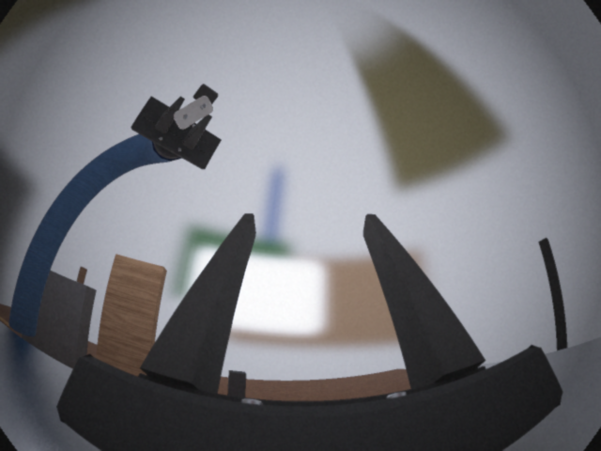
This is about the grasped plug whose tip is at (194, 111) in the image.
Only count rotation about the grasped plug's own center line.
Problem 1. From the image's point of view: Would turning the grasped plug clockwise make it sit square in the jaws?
no
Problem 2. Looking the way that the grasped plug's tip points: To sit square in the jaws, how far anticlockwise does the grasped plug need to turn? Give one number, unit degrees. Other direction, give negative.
-27
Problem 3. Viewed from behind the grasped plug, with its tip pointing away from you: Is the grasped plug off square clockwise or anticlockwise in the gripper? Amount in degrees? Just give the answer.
27° anticlockwise
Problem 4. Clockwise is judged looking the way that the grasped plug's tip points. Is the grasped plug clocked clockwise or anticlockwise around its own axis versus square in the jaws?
anticlockwise
